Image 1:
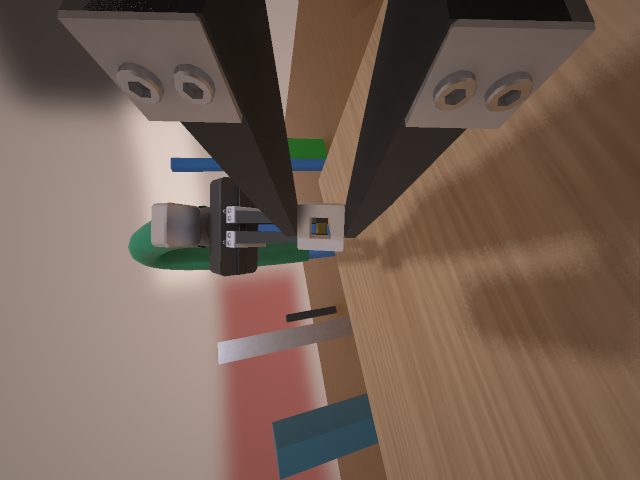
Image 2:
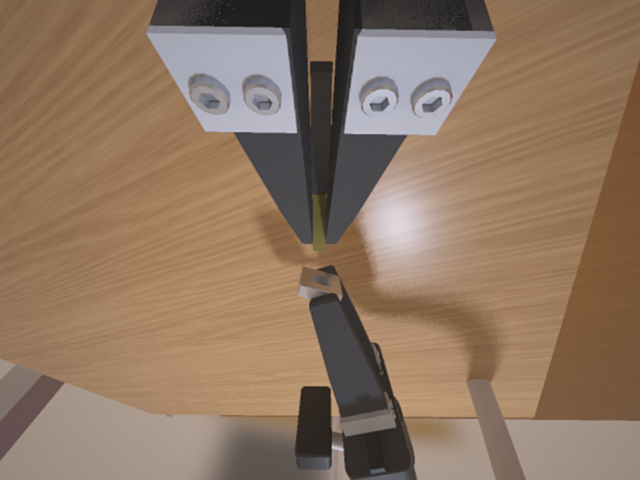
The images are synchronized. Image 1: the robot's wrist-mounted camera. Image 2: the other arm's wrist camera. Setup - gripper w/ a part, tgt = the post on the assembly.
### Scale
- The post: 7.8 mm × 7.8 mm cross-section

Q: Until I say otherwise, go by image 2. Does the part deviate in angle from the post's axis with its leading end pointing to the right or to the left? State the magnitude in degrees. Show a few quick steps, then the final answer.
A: Leading end at (321, 279)
10 mm back along its center line: (316, 292)
If it were straight, that would be at (320, 291)
The difference has a component of 4.0 px to the left
At about 1.42 px/mm, that's 4.0 / 1.42 = 2.8 mm
Its rear end leans asin(2.8 / 10) = 16° that way, so its leading end points to the right
So: 16° right
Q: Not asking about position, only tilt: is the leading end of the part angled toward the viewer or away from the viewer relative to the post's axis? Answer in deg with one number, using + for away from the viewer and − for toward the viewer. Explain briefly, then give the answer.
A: Leading end at (321, 279)
10 mm back along its center line: (316, 292)
If it were straight, that would be at (320, 291)
The difference has a component of 0.9 px toward the viewer
At about 0.86 px/mm, that's 0.9 / 0.86 = 1.0 mm
Its rear end leans asin(1.0 / 10) = 6° that way, so its leading end points away from the viewer
So: 6
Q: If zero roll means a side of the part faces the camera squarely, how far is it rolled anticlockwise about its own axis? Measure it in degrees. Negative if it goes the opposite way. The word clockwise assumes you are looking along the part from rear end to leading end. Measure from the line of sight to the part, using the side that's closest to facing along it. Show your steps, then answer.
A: Across its leading end, its midline runs from (301, 274) to (340, 285)
Square to the camera, that would run from (301, 272) to (340, 287)
So it's rolled about 10° clockwise
So: -10
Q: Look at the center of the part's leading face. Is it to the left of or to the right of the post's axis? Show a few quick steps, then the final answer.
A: Leading end at (321, 279), post at (319, 249)
Gap along the axis ≈ 23.8 mm
Pushed straight on, it lands at (321, 248)
Its miss has a component of 2.7 px to the right
Scale that way ≈ 1.54 px/mm
Offset = 2.7 / 1.54 = 1.8 mm
So: Right
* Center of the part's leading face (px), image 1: (321, 225)
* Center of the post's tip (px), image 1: (321, 228)
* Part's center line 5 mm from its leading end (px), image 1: (320, 227)
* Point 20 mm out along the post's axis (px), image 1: (321, 227)
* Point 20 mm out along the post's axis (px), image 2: (318, 275)
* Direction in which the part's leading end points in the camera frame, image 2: [0.30, -0.91, -0.29]
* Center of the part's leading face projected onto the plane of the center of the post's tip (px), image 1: (321, 225)
